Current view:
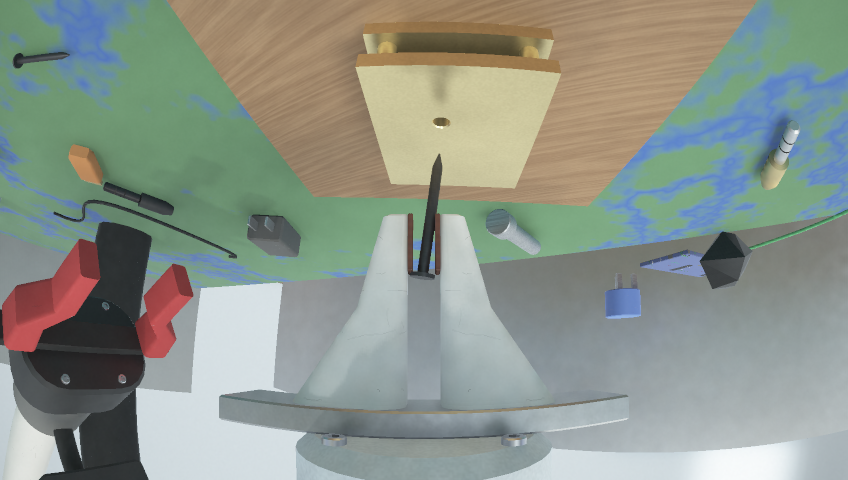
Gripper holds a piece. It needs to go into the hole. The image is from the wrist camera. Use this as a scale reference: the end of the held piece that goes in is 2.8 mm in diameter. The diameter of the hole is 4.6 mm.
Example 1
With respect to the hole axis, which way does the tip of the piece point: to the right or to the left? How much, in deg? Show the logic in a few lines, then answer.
Tip at (439,153)
30 mm back along its center line: (424,262)
If it were straight, that would be at (434,261)
The difference has a component of 10.6 px to the left
At about 4.07 px/mm, that's 10.6 / 4.07 = 2.6 mm
Its rear end leans asin(2.6 / 30) = 5° that way, so its tip points to the right
Answer: right, 5°
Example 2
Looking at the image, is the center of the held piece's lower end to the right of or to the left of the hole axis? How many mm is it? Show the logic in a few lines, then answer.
Tip at (439,153), hole at (441,122)
Gap along the axis ≈ 8.3 mm
Pushed straight in, it lands at (440,128)
Its miss has a component of 0.5 px to the left
Scale that way ≈ 3.6 px/mm
Offset = 0.5 / 3.6 = 0.1 mm
Answer: left, 0.1 mm
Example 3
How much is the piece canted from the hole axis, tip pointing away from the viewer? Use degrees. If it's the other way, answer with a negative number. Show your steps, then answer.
Tip at (439,153)
30 mm back along its center line: (424,262)
If it were straight, that would be at (434,261)
The difference has a component of 1.3 px away from the viewer
At about 0.92 px/mm, that's 1.3 / 0.92 = 1.4 mm
Its rear end leans asin(1.4 / 30) = 3° that way, so its tip points toward the viewer
Answer: -3
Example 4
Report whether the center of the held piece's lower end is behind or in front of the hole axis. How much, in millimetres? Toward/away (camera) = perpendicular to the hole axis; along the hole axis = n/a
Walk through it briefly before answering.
Tip at (439,153), hole at (441,122)
Gap along the axis ≈ 8.3 mm
Pushed straight in, it lands at (440,128)
Its miss has a component of 5.4 px away from the viewer
Scale that way ≈ 1.99 px/mm
Offset = 5.4 / 1.99 = 2.7 mm
Answer: behind, 2.7 mm
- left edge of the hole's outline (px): (432,122)
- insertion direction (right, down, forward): [0.05, -0.96, 0.28]
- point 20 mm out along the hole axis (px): (438,188)
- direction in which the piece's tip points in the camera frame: [0.14, -0.96, 0.23]
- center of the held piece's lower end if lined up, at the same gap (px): (440,148)
